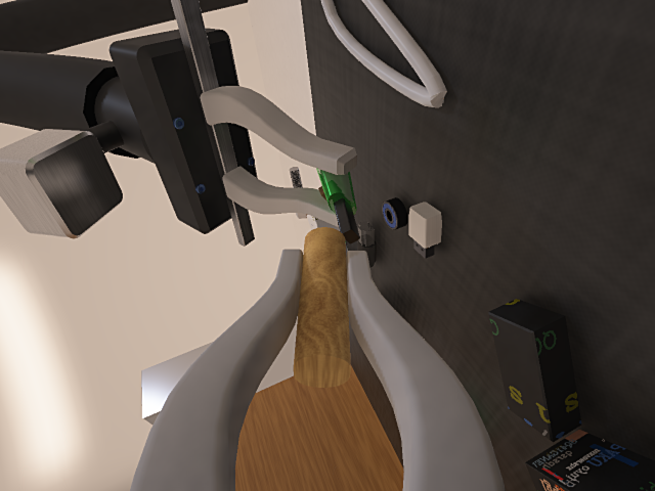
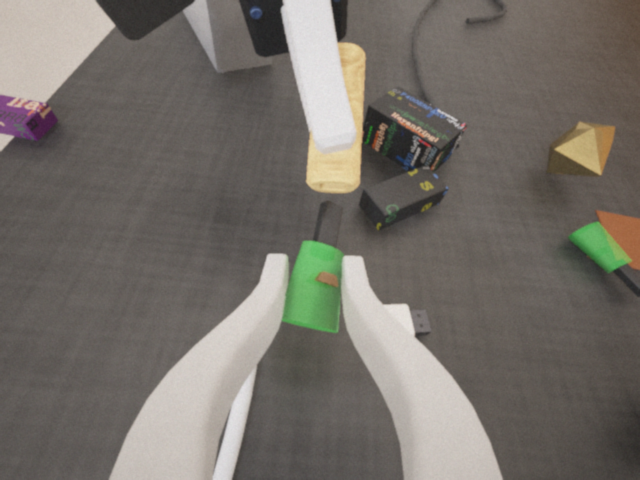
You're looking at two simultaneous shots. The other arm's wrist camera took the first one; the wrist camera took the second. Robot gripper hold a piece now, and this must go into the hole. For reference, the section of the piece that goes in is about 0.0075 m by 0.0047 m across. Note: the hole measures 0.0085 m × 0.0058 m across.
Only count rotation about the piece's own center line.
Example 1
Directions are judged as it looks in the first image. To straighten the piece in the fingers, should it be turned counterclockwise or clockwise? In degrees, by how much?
clockwise, 32°

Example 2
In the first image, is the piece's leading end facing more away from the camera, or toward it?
toward

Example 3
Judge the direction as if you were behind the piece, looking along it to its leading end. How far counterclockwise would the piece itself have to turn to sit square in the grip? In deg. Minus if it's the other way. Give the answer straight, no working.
32

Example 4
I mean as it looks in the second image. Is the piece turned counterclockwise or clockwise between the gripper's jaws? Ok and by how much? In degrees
clockwise, 32°

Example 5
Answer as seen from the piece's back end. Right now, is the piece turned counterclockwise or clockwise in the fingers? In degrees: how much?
clockwise, 32°
